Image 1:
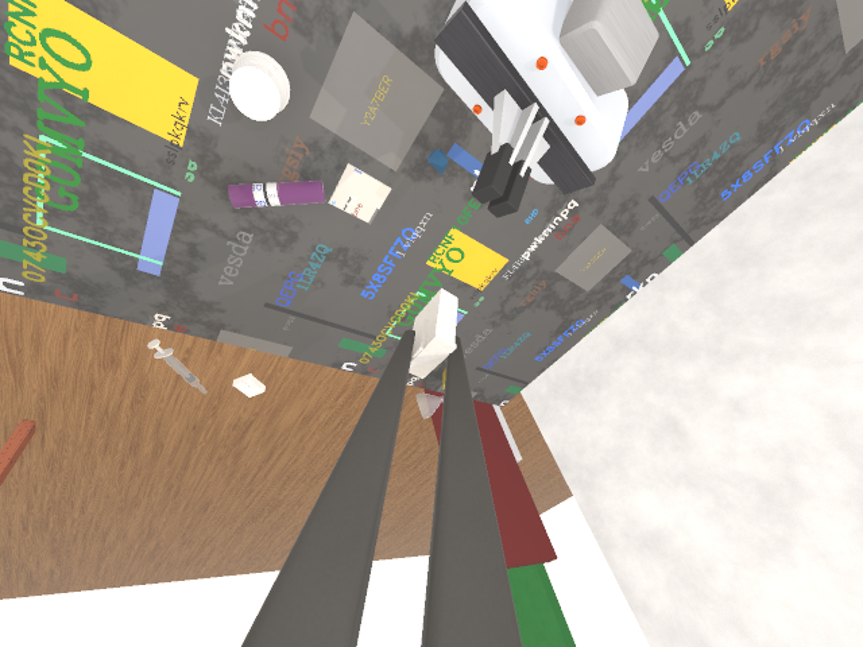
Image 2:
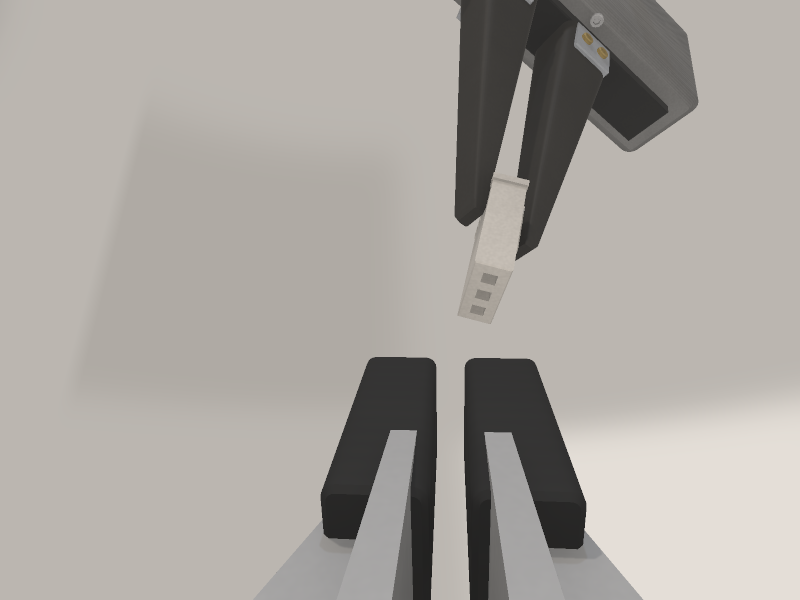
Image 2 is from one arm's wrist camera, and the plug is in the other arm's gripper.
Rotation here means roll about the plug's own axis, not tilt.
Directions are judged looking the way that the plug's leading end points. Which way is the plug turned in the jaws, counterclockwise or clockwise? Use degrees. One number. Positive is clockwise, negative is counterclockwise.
28
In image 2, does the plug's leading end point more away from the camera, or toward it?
toward
